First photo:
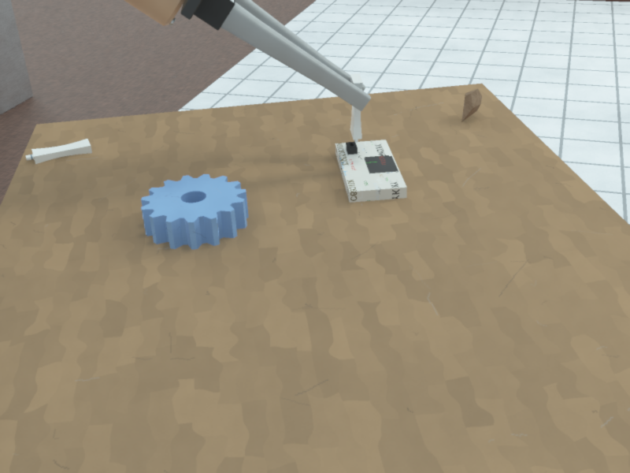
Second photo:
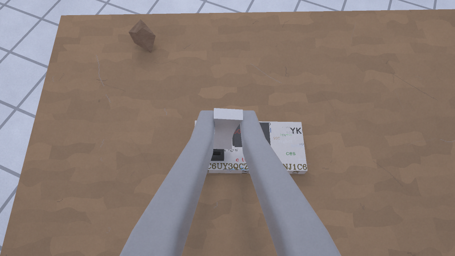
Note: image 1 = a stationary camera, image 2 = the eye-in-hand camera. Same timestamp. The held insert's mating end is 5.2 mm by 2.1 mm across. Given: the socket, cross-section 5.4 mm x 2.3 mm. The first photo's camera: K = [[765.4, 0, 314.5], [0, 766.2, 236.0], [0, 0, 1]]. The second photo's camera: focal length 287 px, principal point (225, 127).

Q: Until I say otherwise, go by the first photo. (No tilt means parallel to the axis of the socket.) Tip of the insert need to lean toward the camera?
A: Yes
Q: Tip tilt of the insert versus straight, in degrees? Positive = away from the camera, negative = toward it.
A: +5°
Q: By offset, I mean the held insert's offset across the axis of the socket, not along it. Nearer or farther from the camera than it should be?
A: nearer
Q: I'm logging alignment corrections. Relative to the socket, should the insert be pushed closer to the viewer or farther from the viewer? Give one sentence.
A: It should be pushed farther from the viewer.
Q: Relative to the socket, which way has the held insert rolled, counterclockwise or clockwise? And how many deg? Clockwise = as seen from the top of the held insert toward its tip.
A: Unclear from this view: somewhere between 19° clockwise and 10° counterclockwise. A closer look or another angle would help.
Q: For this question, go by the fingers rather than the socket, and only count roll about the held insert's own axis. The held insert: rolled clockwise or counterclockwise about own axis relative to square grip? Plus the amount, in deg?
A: Unclear from this view: somewhere between 18° clockwise and 12° counterclockwise. I'd look again from closer, or from another side.
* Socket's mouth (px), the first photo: (351, 144)
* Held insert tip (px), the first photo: (355, 140)
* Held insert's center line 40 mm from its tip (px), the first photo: (356, 82)
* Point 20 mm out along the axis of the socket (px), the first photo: (351, 115)
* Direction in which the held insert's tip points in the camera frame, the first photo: [0.02, 0.82, 0.57]
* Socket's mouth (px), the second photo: (216, 153)
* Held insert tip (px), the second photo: (219, 147)
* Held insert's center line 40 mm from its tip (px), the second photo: (227, 116)
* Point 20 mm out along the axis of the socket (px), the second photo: (216, 140)
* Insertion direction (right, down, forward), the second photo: [-0.03, 0.43, 0.90]
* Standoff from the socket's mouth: 0.31 cm
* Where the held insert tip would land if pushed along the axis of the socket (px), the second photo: (219, 149)
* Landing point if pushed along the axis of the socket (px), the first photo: (356, 145)
